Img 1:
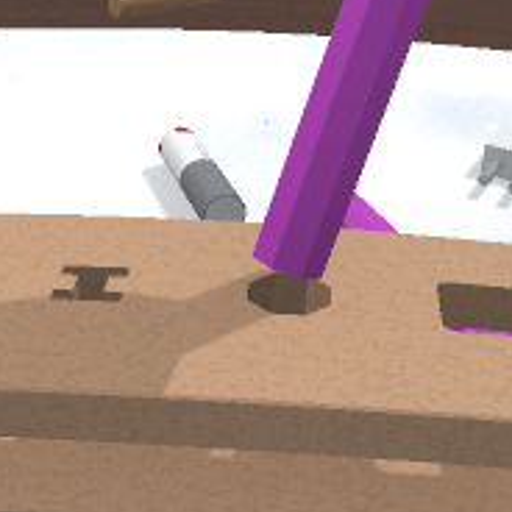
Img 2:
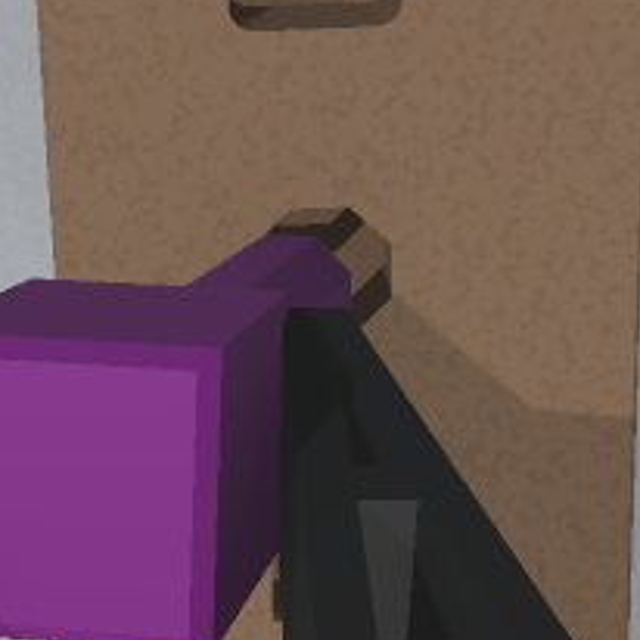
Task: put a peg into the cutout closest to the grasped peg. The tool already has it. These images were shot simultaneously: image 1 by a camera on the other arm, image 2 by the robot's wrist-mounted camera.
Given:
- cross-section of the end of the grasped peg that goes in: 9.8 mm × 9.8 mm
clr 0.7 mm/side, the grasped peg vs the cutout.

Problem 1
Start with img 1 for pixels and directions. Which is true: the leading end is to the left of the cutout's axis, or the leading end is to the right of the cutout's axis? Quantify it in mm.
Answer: left, 0.5 mm
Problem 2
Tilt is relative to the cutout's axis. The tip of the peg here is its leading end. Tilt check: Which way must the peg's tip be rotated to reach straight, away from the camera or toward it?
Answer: The tip must be rotated 10° away from the camera.
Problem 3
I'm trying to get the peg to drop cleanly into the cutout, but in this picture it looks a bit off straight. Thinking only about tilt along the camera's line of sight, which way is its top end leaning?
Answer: Away from the camera
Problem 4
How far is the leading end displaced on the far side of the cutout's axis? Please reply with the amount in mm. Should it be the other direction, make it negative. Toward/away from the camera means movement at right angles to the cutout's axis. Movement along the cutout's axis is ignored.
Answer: 2.7
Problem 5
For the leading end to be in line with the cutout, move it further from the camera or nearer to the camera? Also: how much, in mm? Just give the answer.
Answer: nearer, 2.7 mm
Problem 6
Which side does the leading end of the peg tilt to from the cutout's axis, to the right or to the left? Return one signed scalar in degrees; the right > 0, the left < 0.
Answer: -15
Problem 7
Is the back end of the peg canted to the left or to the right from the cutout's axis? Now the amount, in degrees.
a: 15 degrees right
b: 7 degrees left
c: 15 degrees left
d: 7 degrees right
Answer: a
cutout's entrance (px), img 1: (289, 293)
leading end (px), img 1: (287, 263)
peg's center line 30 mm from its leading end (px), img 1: (363, 58)
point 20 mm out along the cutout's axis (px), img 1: (298, 158)
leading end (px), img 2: (289, 296)
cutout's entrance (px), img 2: (321, 273)
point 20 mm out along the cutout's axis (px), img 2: (337, 373)
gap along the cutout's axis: 3.2 mm
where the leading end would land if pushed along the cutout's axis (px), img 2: (287, 281)
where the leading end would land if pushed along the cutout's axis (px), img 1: (286, 283)
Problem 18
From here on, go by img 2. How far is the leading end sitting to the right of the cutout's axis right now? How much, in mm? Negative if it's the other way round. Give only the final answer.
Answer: -2.8
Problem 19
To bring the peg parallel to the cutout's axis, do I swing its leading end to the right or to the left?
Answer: left
